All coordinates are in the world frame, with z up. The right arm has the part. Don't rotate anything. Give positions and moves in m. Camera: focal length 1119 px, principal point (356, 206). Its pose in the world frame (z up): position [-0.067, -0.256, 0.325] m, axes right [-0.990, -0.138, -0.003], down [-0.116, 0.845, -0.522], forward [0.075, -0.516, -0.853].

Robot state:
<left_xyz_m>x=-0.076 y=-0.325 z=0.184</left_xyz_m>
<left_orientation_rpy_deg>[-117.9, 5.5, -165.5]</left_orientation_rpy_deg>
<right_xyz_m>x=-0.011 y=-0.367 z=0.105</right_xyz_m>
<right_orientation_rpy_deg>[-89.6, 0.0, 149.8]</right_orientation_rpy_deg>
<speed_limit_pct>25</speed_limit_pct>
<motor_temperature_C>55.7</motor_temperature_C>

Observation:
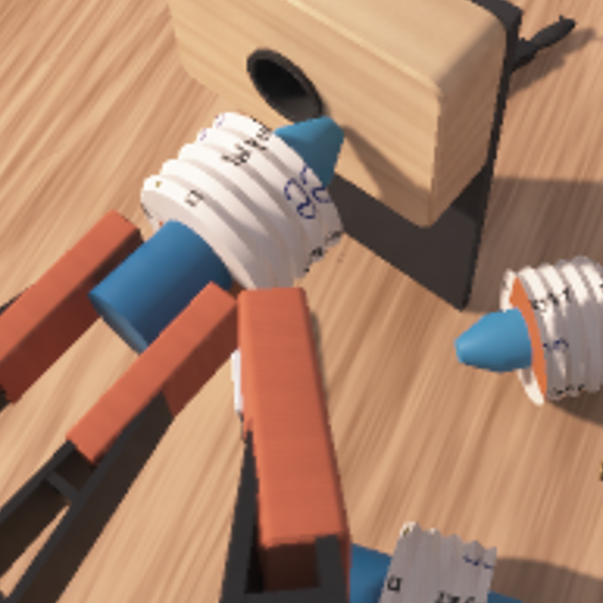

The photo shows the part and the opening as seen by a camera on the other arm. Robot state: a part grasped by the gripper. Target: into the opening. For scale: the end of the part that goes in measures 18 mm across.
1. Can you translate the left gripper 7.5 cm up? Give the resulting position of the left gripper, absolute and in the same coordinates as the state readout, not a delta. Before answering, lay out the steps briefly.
Now at x=-0.076 y=-0.325 z=0.184
Move by x=0.000 y=0.000 z=0.075
x: -0.076 + 0.000 = -0.076
y: -0.325 + 0.000 = -0.325
z: 0.184 + 0.075 = 0.259
Answer: x=-0.076 y=-0.325 z=0.259
